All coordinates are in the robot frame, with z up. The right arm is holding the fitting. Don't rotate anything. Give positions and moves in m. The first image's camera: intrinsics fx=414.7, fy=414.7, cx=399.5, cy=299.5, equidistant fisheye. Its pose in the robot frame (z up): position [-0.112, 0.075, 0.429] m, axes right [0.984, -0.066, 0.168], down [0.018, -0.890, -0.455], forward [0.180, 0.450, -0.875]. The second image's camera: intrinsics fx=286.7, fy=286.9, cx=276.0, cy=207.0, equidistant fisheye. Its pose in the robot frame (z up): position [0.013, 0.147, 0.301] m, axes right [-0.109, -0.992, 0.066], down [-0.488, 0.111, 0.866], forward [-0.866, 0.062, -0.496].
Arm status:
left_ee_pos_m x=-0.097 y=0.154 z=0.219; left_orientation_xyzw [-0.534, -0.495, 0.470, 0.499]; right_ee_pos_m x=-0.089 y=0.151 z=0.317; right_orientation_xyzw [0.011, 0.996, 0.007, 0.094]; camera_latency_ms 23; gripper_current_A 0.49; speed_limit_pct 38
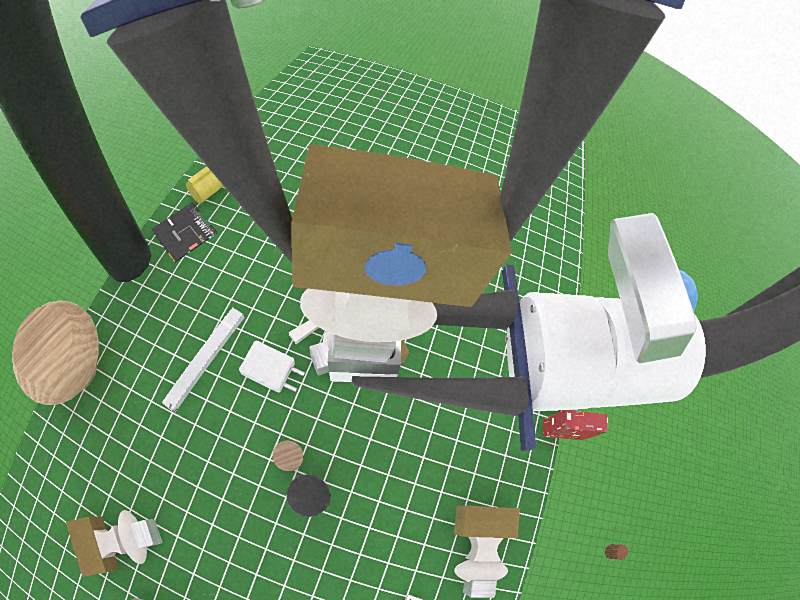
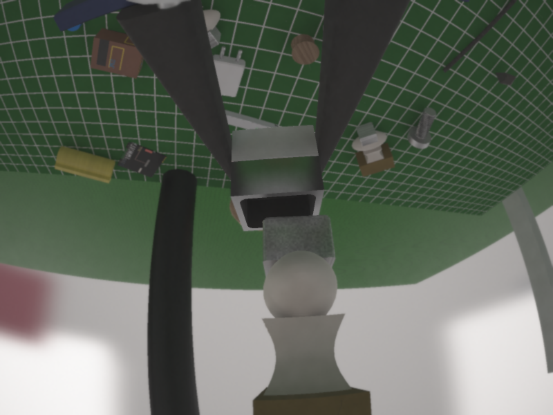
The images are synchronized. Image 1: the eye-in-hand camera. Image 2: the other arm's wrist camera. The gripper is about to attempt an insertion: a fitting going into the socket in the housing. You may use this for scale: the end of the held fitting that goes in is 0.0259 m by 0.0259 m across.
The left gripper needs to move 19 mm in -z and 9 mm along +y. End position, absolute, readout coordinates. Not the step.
x=-0.097 y=0.163 z=0.200
